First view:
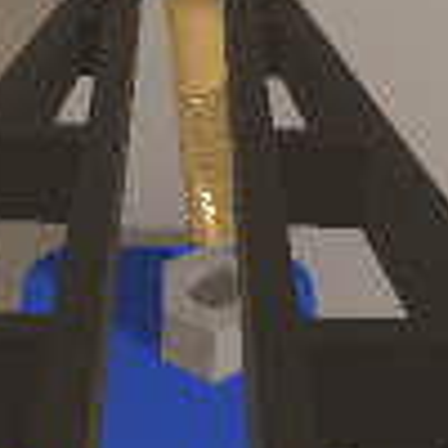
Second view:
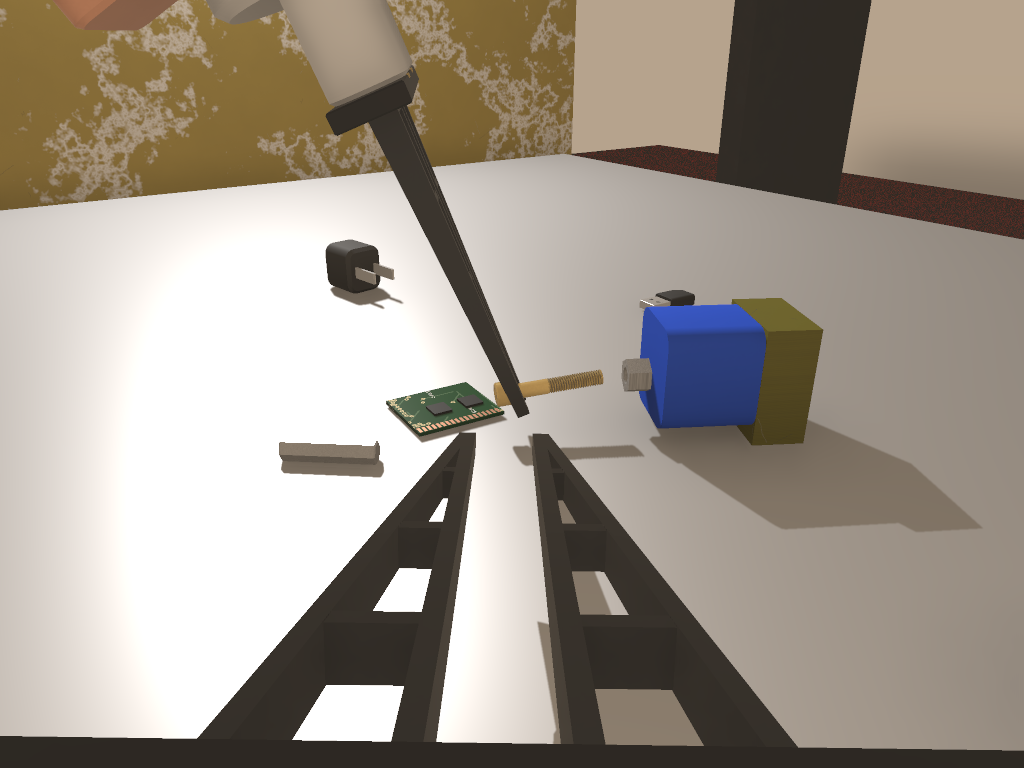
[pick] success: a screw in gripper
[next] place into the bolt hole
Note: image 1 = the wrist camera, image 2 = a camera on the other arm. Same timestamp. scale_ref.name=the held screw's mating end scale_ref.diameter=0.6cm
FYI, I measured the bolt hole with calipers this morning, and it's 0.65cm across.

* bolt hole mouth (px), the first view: [214, 286]
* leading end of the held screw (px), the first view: [215, 228]
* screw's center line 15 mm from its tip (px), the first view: [204, 123]
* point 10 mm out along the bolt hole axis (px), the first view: [216, 225]
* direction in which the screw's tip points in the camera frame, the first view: [0.08, 0.88, 0.47]
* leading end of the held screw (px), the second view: [601, 376]
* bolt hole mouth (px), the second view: [625, 375]
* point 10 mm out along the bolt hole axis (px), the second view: [599, 376]
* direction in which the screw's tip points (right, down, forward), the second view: [0.98, -0.17, 0.14]
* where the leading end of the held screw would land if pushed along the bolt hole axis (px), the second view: [625, 375]
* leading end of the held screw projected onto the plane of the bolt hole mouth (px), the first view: [213, 285]

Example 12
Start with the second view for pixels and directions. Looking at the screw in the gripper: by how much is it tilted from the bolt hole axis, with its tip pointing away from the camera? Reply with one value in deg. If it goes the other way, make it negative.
3

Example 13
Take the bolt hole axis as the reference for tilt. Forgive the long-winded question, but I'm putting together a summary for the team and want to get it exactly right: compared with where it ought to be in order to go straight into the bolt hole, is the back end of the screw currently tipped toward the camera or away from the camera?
Toward

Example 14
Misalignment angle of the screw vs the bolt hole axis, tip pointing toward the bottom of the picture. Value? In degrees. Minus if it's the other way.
-7

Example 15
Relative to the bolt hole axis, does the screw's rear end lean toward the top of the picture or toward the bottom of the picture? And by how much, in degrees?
7° down
